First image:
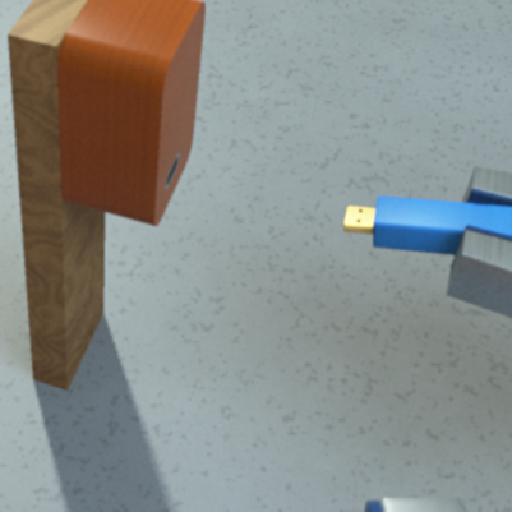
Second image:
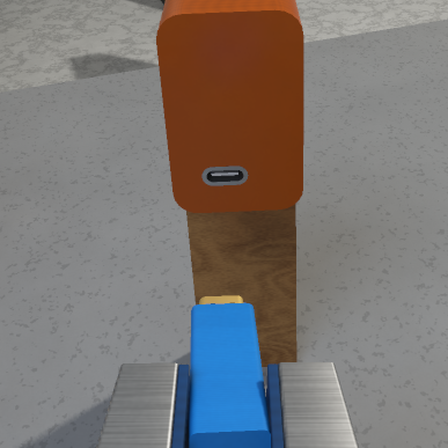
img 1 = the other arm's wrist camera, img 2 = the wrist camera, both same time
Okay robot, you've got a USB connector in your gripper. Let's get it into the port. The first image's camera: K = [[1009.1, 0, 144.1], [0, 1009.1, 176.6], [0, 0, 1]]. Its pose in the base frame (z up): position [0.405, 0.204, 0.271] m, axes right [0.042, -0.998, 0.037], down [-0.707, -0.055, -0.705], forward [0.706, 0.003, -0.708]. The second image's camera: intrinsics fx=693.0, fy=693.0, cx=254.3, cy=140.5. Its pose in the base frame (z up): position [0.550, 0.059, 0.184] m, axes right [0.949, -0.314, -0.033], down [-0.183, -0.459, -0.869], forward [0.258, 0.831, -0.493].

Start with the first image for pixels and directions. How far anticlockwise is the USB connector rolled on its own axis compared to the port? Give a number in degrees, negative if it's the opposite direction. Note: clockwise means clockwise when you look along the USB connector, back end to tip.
-3.2
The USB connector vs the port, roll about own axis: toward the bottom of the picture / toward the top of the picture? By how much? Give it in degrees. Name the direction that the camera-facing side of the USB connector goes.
Up, 3.2°
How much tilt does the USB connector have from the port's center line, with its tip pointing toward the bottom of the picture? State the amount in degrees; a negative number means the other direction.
10.0
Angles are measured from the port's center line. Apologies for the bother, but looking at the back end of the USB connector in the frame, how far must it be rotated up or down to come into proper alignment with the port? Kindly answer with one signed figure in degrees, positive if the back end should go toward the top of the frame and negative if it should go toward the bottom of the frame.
-10.0°
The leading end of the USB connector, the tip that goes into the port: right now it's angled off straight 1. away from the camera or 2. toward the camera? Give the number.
1
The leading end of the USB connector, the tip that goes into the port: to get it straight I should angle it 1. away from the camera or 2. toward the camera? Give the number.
2
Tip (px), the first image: (345, 218)
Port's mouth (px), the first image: (172, 171)
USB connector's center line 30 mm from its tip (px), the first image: (476, 230)
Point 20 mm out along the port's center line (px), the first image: (249, 191)
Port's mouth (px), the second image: (225, 175)
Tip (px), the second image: (221, 301)
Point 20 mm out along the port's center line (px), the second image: (224, 224)
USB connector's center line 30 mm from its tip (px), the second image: (227, 409)
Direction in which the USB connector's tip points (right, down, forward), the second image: [-0.08, -0.31, 0.95]
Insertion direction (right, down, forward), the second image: [-0.03, -0.49, 0.87]
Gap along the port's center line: 44.1 mm
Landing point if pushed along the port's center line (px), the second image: (223, 175)
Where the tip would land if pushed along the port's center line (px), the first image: (171, 171)
